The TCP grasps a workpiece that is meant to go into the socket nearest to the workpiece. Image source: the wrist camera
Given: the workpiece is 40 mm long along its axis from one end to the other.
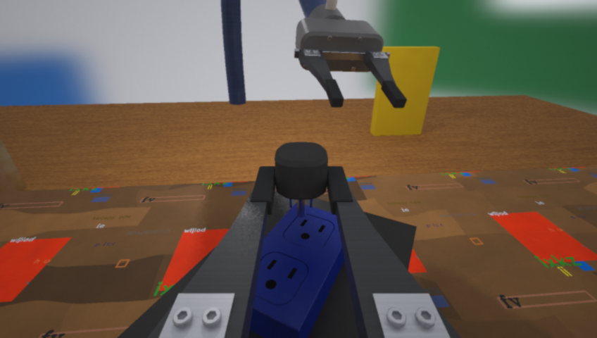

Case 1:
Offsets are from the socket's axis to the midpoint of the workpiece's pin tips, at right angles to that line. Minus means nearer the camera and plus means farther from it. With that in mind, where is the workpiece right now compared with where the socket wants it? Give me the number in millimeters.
+4 mm
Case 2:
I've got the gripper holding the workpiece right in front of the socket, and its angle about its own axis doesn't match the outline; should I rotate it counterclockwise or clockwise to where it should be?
Rotate it 27° clockwise.
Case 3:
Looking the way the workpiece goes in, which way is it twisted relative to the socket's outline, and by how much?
Counterclockwise, 27°
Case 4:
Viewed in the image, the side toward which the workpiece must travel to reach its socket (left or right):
Right
